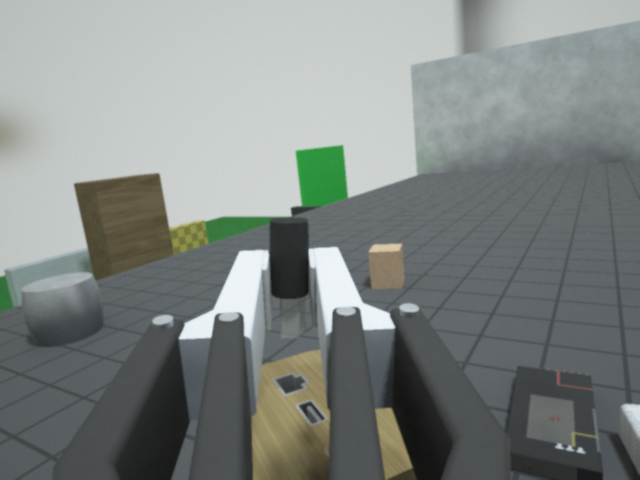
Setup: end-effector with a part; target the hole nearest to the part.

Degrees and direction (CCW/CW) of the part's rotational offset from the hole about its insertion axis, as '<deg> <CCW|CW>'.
21 CW
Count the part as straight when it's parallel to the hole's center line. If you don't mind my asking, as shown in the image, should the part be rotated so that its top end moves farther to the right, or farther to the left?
Its top end should move 6° farther to the left.
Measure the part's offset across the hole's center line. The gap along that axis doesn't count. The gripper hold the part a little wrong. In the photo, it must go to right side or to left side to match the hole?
Left side
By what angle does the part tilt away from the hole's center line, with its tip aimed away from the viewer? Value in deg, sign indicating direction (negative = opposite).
-1
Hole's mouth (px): (289, 383)
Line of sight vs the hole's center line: 61°
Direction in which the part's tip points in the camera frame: [0.00, 0.98, 0.17]
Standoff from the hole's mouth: 0.0212 m
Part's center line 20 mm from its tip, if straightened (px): (283, 279)
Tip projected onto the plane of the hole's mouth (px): (297, 385)
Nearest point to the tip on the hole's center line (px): (282, 331)
